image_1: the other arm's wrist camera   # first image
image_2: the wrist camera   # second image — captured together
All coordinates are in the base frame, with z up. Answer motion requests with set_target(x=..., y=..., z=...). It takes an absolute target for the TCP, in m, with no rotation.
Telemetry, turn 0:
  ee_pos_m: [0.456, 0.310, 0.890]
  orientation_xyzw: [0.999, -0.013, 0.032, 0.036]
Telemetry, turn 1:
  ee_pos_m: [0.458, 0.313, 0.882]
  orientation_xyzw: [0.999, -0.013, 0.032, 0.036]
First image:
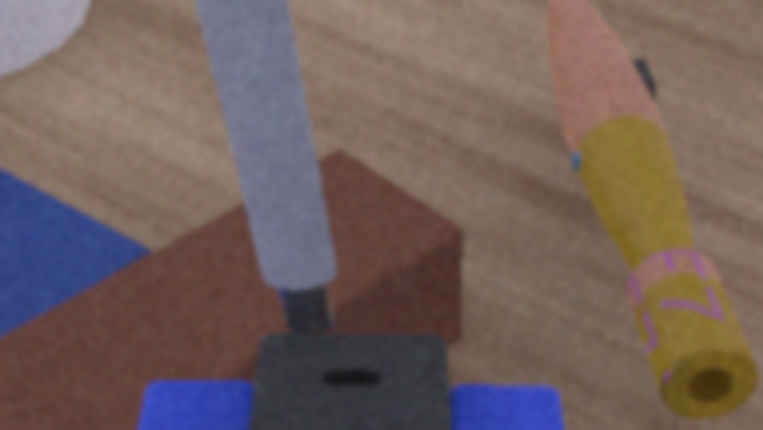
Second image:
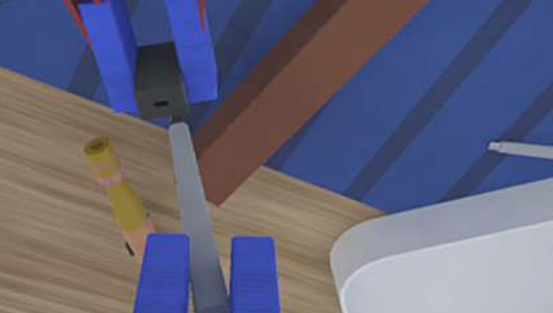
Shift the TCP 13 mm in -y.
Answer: set_target(x=0.458, y=0.300, z=0.882)
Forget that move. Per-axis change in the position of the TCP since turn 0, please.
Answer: [0.002, 0.003, -0.008]
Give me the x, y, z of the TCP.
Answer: [0.458, 0.313, 0.882]
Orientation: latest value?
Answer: [0.999, -0.013, 0.032, 0.036]
